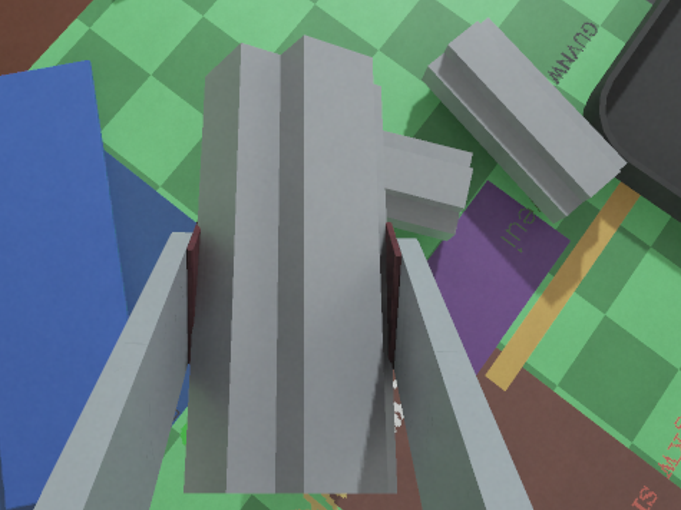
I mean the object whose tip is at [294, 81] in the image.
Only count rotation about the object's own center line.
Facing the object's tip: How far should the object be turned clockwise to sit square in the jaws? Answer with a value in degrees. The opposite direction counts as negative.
30.9
